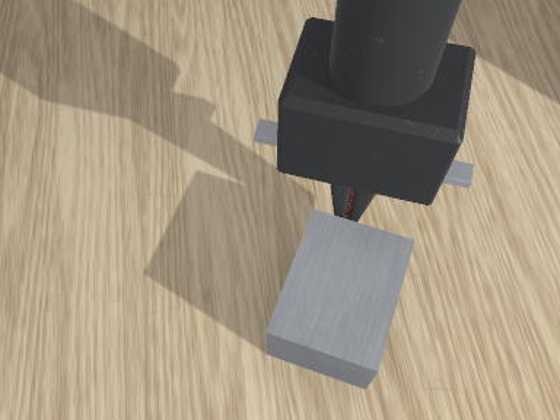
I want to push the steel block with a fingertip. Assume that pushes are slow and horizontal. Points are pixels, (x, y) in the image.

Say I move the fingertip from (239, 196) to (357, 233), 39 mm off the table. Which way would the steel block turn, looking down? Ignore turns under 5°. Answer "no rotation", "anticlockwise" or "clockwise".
clockwise
